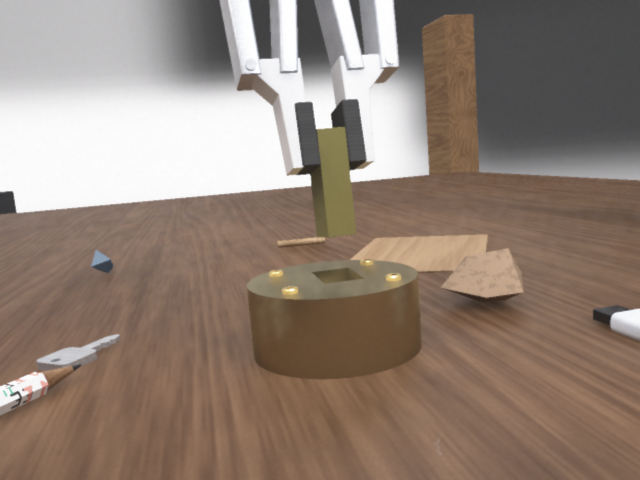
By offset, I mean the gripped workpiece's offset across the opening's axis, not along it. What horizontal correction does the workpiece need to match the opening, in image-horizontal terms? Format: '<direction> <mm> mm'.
left 0.8 mm

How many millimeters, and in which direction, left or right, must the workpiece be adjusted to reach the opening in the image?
0.8 mm, left

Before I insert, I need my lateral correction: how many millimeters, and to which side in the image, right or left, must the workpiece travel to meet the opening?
0.8 mm, left

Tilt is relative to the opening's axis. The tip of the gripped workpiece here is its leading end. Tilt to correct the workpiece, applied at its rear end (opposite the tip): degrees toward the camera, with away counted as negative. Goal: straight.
7°

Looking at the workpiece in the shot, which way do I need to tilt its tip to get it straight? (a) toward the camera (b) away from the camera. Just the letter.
b

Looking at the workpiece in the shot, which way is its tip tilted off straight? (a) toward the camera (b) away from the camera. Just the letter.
a

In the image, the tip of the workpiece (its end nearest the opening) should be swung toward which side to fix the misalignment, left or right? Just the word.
left

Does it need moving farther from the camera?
No.

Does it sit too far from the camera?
Yes.

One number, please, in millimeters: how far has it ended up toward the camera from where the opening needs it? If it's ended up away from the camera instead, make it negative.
-5.4 mm
